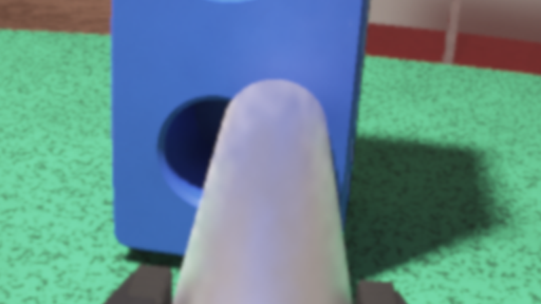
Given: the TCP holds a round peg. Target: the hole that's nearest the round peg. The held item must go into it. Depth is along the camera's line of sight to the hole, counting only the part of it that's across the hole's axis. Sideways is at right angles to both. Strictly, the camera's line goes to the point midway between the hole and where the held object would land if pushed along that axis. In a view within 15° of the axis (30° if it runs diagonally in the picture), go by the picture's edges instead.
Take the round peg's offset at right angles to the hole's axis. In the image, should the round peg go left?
Yes
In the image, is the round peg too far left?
No
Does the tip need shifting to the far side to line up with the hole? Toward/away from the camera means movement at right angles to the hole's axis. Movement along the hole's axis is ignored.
Yes
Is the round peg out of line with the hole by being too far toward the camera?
Yes
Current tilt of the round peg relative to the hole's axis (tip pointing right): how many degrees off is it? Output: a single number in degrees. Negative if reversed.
-7
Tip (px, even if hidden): [275, 127]
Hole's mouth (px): [215, 155]
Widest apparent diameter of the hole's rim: 112 px
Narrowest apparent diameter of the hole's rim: 102 px
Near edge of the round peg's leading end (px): [297, 90]
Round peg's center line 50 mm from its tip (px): [270, 195]
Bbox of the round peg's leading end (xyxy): [230, 84, 319, 169]
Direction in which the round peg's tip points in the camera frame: [-0.02, -0.36, 0.93]
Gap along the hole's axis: 1.9 mm
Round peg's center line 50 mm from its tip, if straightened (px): [242, 193]
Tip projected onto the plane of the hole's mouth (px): [276, 125]
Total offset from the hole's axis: 21.6 mm
